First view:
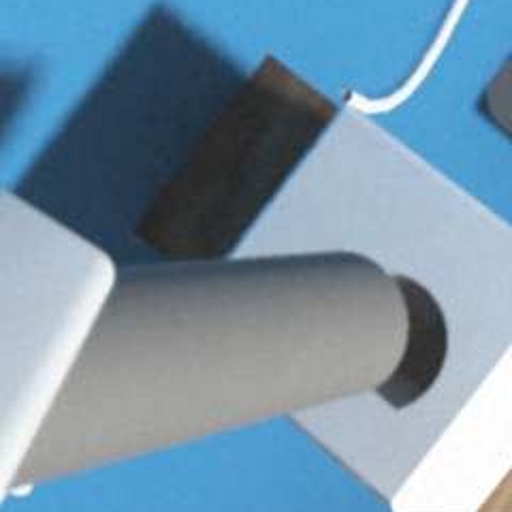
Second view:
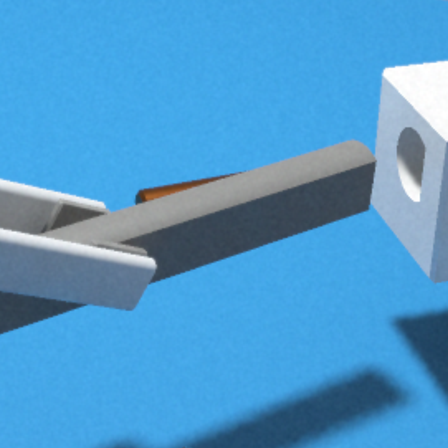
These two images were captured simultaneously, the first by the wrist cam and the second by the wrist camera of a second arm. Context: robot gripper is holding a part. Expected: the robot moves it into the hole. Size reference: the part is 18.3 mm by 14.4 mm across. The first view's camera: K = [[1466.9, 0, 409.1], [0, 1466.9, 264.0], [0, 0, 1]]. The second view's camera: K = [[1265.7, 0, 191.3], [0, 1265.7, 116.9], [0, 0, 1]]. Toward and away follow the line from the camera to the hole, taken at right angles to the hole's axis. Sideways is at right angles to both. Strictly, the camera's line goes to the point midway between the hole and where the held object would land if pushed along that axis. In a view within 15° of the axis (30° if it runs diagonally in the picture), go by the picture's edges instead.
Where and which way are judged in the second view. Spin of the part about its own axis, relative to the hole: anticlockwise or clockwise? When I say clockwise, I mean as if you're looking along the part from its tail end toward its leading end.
Clockwise
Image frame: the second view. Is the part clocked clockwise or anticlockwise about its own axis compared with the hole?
Clockwise
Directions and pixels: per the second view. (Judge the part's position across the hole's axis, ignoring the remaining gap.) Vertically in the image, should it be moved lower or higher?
Higher
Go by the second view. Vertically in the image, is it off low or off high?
Low
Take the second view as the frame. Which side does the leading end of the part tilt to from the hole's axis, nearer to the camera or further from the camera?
Further
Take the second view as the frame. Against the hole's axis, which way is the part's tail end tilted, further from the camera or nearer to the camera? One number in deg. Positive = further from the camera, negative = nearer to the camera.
-12
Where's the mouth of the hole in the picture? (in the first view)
[379, 341]
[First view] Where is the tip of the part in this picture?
[341, 323]
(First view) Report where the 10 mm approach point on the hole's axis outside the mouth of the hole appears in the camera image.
[357, 332]
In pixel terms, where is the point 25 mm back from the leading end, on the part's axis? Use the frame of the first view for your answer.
[239, 340]
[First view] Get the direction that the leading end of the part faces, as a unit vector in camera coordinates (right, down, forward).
[0.41, -0.04, 0.91]
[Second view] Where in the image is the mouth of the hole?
[412, 164]
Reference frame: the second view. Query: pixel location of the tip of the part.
[360, 175]
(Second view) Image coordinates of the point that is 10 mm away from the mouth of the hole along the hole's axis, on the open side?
[376, 169]
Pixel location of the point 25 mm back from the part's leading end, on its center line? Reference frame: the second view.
[278, 201]
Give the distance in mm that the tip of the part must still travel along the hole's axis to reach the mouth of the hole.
14.4 mm
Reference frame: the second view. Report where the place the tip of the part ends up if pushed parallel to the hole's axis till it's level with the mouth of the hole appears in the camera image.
[412, 167]
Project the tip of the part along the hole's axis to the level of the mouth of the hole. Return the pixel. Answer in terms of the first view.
[373, 337]
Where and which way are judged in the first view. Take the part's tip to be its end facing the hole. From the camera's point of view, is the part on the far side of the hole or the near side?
The far side
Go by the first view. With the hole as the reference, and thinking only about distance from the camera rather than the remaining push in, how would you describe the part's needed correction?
Closer to the camera
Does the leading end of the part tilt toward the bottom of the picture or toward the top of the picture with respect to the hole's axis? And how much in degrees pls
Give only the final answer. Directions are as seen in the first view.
Up, 14°
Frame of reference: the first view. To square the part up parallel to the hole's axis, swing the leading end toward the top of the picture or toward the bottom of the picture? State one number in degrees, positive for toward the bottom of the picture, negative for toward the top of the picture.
14
